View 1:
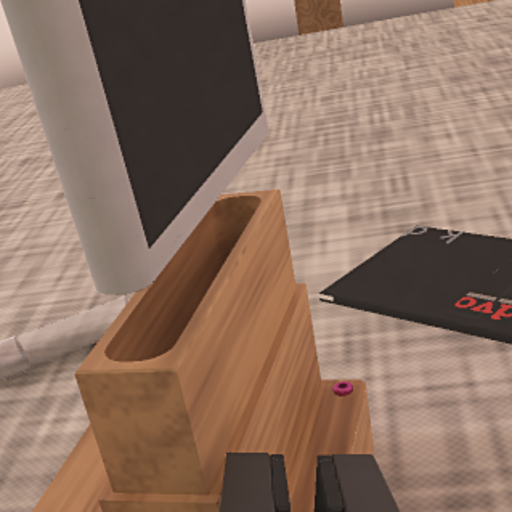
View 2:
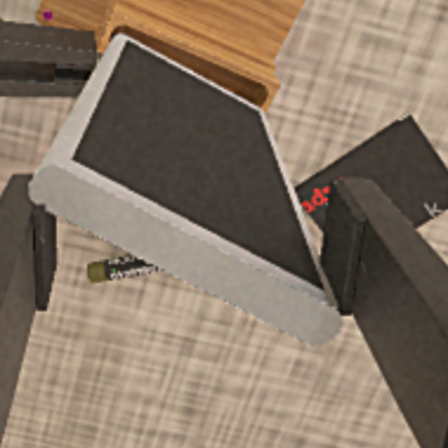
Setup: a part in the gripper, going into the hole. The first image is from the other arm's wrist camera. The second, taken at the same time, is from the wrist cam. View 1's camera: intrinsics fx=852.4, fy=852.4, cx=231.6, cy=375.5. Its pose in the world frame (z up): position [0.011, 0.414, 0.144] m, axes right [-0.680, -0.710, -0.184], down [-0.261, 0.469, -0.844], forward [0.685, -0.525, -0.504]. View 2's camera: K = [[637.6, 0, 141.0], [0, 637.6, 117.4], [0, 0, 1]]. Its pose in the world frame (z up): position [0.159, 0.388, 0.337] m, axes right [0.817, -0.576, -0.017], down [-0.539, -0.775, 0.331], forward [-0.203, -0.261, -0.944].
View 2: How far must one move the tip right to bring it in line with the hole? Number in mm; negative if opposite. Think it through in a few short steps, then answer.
Tip at [187, 82], hole at [189, 68]
Gap along the axis ≈ 13.0 mm
Pushed straight in, it lands at [185, 74]
Its miss has a component of 4.8 px left
Scale that way ≈ 2.42 px/mm
Offset = 4.8 / 2.42 = 2.0 mm
Final answer: 2.0

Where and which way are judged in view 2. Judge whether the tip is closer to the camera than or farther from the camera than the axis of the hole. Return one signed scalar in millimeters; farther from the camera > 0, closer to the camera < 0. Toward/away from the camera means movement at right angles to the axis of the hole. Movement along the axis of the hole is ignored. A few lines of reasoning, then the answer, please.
View 2: tip at [187, 82], hole at [189, 68]
View 1: tip at [194, 198], hole at [194, 264]
Let g be the gap along the axis, d the offset away from view 2's camera, and s the offset to the right in view 2
s ≈ -2.0 mm
In view 2 it looks 5.6 mm out along the axis: 0.26 g + 0.96 d + 0.01 s = 5.6
In view 1 it looks 11.5 mm out along the axis: 0.92 g + 0.09 d + 0.37 s = 11.5
Solving: g = 13.1 mm, d = 2.3 mm
Final answer: 2.3

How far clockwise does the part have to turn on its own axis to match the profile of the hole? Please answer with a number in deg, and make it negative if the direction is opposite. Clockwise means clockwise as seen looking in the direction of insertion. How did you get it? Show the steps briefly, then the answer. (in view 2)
Across its tip, its midline runs from [111, 41] to [261, 123]
Matched to the hole, that would run from [108, 48] to [265, 117]
So it's rolled about 5° clockwise
Final answer: -5

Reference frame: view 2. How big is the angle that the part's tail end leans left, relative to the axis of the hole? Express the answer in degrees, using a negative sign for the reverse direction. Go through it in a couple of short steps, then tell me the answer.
Tip at [187, 82]
50 mm back along its center line: [187, 122]
If it were straight, that would be at [195, 126]
The difference has a component of 6.9 px left
At about 3.11 px/mm, that's 6.9 / 3.11 = 2.2 mm
Its tail end leans asin(2.2 / 50) = 3° that way, so its tip points right
Final answer: 3

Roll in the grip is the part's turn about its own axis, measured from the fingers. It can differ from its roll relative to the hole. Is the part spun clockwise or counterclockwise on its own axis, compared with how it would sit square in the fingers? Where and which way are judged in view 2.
clockwise

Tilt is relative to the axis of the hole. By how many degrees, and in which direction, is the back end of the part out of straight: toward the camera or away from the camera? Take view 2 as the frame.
2°, toward the camera

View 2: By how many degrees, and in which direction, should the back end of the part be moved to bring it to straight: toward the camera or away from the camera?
2°, away from the camera
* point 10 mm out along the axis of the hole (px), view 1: [183, 215]
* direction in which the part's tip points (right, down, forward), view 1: [0.20, 0.81, 0.55]
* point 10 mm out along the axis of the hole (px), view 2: [190, 74]
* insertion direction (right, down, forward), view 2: [0.02, -0.33, 0.94]
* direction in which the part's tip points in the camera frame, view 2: [0.07, -0.31, 0.95]
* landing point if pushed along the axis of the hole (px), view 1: [209, 263]

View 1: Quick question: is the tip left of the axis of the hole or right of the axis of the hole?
right

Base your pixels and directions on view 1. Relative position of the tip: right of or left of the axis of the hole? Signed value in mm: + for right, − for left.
2.7

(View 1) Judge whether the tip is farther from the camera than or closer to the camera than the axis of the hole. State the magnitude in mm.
closer, 1.4 mm
